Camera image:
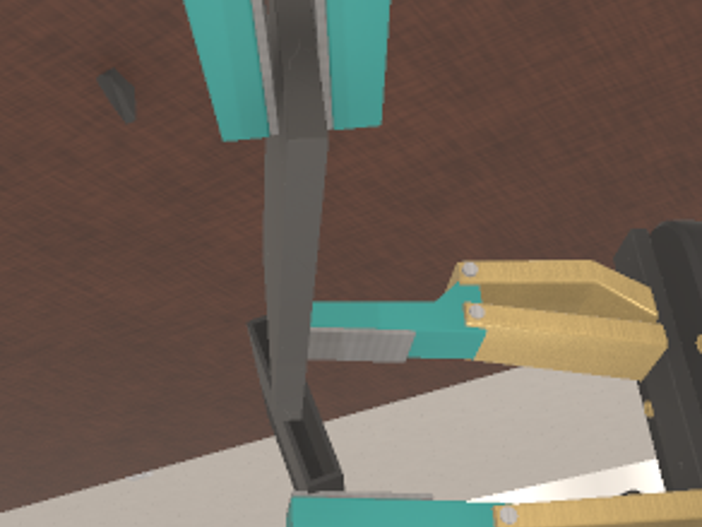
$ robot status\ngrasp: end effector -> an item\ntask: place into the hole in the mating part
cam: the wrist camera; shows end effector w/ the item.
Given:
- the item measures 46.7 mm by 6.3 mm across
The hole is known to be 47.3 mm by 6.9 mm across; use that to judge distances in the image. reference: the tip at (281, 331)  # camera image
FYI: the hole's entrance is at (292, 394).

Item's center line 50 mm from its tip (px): (287, 209)
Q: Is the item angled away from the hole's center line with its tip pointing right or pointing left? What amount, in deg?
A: Left, 6 degrees
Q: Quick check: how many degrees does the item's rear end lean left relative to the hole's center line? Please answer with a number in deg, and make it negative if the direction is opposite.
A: -6
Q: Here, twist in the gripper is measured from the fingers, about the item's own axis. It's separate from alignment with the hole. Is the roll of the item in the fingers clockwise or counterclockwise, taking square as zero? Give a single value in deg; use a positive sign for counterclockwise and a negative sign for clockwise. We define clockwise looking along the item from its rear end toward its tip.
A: 0
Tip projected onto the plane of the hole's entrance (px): (289, 382)
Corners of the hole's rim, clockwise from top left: (252, 324), (275, 316), (336, 471), (310, 480)
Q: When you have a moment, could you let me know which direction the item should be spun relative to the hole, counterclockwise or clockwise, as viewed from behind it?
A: Counterclockwise
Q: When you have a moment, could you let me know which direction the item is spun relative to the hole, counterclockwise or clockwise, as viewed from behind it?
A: Clockwise
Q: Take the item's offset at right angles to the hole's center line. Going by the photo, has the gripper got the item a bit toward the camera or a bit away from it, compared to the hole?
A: A bit away from the camera, 3.4 mm.
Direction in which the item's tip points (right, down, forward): [-0.02, 0.61, 0.80]
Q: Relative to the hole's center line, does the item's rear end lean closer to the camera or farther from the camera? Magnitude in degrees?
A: Farther, 1 degree
